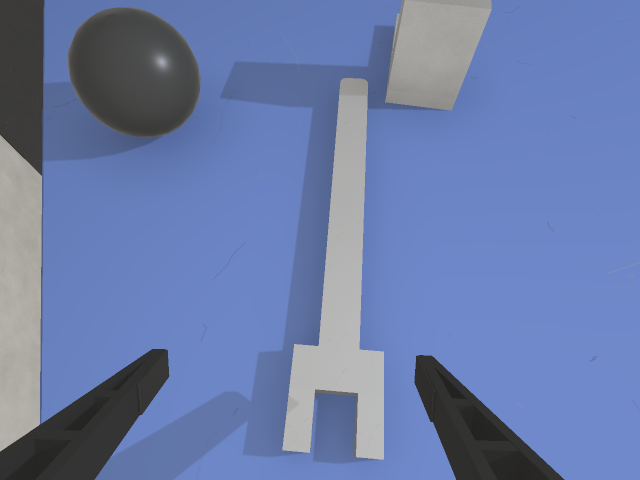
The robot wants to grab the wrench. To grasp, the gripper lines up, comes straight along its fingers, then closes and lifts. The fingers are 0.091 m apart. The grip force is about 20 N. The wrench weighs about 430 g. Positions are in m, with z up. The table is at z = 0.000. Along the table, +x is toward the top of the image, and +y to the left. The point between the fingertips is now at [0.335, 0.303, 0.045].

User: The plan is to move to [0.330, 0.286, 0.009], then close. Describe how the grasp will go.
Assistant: It swings in the fingers, since they grip too far from its center of mass.

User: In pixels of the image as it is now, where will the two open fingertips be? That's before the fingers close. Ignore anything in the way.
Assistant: [233, 391] and [437, 396]

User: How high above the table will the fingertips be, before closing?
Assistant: 0.009 m
